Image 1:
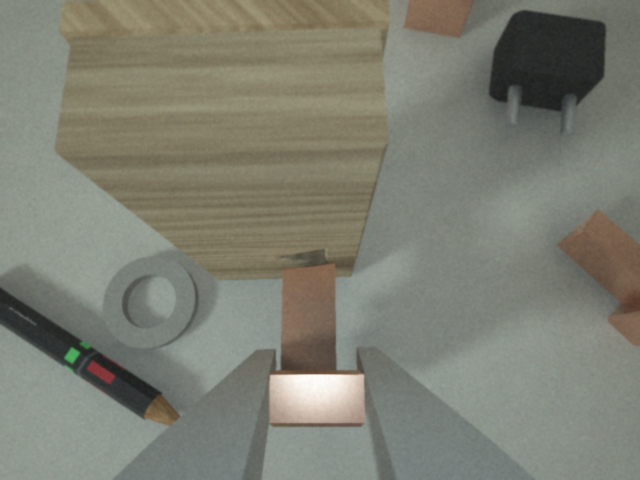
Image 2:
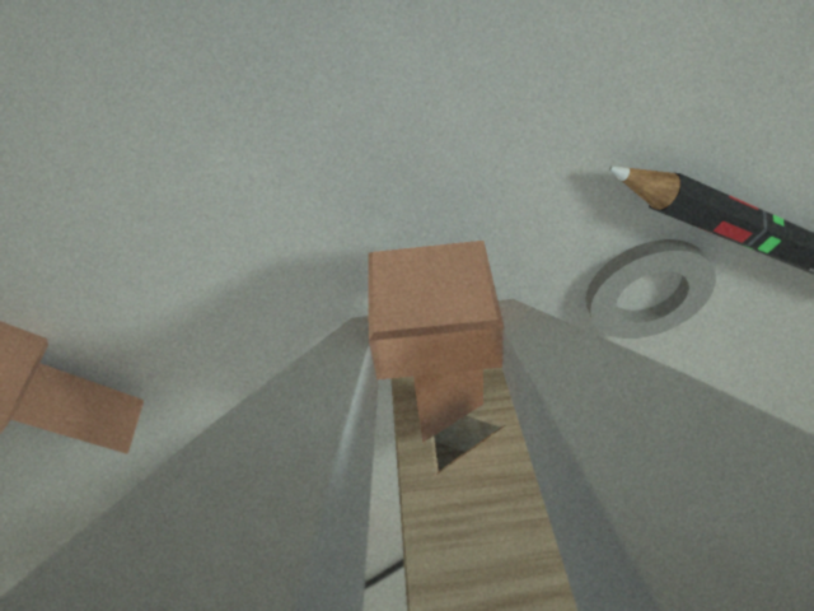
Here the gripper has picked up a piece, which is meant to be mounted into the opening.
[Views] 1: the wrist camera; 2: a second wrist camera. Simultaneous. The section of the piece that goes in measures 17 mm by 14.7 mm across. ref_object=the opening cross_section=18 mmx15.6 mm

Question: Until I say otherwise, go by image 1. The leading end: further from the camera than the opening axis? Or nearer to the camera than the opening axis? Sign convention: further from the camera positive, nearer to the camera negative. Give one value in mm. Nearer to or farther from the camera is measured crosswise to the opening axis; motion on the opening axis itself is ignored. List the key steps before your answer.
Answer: Image 1: leading end at (316, 269), opening at (306, 257)
Image 2: leading end at (441, 409), opening at (455, 431)
Let g be the gap along the axis, d the offset away from image 1's camera, and s the offset to the right in image 1
s ≈ 2.8 mm
In image 1 it looks 3.2 mm out along the axis: 0.97 g + 0.23 d = 3.2
In image 2 it looks 5.3 mm out along the axis: 0.52 g + 0.85 d - 0.02 s = 5.3
Solving: g = 2.1 mm, d = 5.0 mm
So: 5.0
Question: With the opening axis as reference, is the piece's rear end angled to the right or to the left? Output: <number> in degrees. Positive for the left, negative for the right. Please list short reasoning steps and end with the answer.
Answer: Leading end at (316, 269)
30 mm back along its center line: (316, 378)
If it were straight, that would be at (319, 378)
The difference has a component of 2.4 px to the left
At about 3.73 px/mm, that's 2.4 / 3.73 = 0.6 mm
Its rear end leans asin(0.6 / 30) = 1° that way, so its leading end points to the right
So: 1
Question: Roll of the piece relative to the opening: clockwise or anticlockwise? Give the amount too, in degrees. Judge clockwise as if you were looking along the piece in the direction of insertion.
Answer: clockwise, 1 degree
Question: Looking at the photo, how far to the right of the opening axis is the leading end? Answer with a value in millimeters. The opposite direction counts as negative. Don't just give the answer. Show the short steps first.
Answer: Leading end at (316, 269), opening at (306, 257)
Gap along the axis ≈ 2.1 mm
Pushed straight in, it lands at (316, 261)
Its miss has a component of 10.0 px to the right
Scale that way ≈ 3.54 px/mm
Offset = 10.0 / 3.54 = 2.8 mm
So: 2.8
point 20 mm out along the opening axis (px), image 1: (307, 331)
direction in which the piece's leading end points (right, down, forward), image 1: [0.00, -0.96, 0.28]
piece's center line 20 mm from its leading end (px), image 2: (436, 355)
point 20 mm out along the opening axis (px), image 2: (451, 379)
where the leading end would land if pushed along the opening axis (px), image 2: (441, 414)
